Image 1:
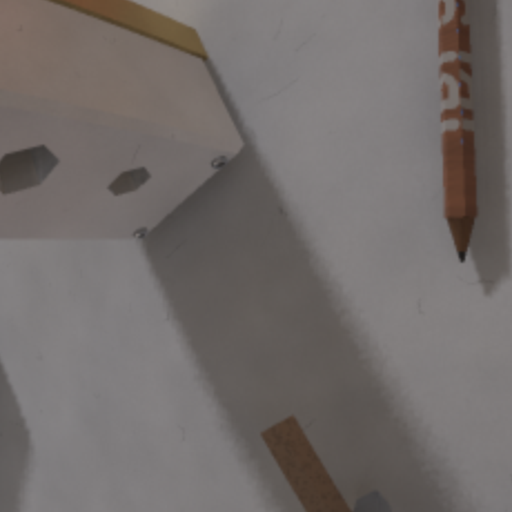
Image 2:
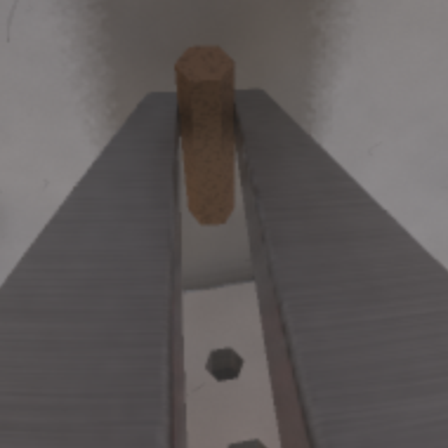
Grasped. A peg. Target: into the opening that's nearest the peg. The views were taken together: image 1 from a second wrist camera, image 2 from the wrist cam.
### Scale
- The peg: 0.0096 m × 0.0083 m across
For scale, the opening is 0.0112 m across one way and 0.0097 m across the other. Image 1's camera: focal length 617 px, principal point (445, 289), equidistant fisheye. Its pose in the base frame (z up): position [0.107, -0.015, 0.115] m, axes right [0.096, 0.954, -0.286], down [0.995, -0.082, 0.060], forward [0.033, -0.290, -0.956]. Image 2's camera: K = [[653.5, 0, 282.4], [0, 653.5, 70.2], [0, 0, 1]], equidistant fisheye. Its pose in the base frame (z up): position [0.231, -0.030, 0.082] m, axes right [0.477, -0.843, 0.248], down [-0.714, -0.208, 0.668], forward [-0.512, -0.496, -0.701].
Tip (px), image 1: (276, 424)
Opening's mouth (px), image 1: (129, 181)
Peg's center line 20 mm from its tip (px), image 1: (324, 504)
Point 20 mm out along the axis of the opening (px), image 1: (161, 257)
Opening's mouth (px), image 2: (224, 364)
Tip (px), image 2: (211, 208)
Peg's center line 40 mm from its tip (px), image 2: (204, 63)
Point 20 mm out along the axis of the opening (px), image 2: (223, 335)
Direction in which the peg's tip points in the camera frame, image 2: [-0.05, 0.74, 0.67]
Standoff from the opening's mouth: 62.6 mm
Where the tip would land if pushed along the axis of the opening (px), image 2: (216, 333)
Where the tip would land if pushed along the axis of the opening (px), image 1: (158, 184)
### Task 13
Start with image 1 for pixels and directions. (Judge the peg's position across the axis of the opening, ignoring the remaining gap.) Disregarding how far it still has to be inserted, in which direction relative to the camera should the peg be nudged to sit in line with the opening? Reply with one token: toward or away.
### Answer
toward
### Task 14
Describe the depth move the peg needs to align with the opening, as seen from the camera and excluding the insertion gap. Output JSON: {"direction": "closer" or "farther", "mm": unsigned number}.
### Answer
{"direction": "closer", "mm": 7.8}
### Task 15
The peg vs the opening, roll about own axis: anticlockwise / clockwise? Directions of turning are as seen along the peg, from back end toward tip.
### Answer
Clockwise
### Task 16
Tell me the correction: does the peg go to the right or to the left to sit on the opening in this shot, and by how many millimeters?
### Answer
To the left, 6.1 millimeters
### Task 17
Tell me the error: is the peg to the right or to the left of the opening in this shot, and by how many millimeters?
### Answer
To the right, 6.1 millimeters
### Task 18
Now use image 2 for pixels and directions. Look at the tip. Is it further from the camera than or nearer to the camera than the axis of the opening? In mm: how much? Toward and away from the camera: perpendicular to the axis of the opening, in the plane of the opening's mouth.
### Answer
Further, 9.7 mm
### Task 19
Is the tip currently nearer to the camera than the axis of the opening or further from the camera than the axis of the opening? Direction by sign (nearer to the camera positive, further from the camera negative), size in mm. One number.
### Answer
-9.7
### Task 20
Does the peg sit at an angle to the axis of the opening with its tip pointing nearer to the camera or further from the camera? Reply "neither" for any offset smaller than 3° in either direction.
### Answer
neither
